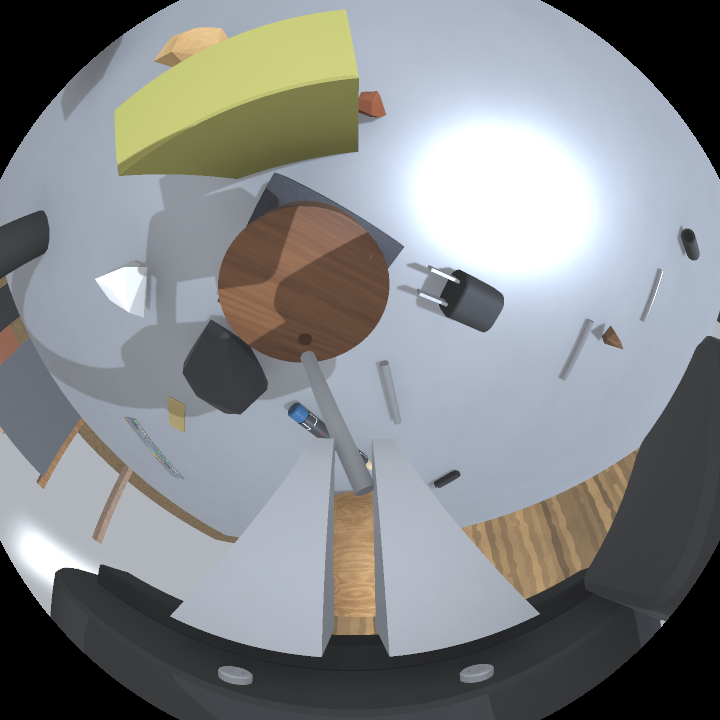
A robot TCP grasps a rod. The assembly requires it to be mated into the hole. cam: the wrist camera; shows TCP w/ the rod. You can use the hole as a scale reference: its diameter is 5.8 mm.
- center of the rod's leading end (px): (307, 357)
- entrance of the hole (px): (305, 339)
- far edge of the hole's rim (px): (305, 345)
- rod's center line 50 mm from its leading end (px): (359, 478)
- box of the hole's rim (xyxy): [297, 333, 312, 345]
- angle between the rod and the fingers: 21.9°
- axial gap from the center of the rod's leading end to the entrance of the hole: 8 mm
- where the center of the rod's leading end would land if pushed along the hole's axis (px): (307, 344)
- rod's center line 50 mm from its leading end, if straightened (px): (312, 488)
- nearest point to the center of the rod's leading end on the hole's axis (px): (304, 352)
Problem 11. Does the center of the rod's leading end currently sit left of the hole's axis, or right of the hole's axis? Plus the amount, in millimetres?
right, 1 mm
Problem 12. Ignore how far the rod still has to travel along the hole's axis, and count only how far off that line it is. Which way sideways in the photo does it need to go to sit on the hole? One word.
left
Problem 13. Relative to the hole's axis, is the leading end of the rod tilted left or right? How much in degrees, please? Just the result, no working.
left, 13.8°
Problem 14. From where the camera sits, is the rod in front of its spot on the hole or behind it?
behind
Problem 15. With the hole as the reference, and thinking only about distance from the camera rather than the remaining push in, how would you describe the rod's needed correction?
Closer to the camera
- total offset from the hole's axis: 3 mm
